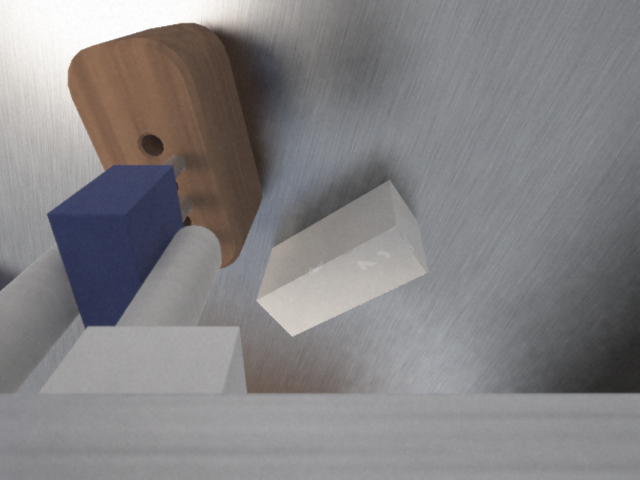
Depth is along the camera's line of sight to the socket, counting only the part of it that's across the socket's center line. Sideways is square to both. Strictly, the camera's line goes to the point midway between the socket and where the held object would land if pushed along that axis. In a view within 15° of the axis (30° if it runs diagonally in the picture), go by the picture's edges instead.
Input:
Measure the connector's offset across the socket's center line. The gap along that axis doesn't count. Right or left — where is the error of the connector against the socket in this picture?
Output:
Right

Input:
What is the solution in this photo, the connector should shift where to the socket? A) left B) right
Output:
A

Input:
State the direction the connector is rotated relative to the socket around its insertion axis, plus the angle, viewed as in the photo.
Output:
clockwise, 9°

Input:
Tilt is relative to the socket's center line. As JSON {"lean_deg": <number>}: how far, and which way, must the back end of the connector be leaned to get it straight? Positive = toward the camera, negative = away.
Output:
{"lean_deg": -7}
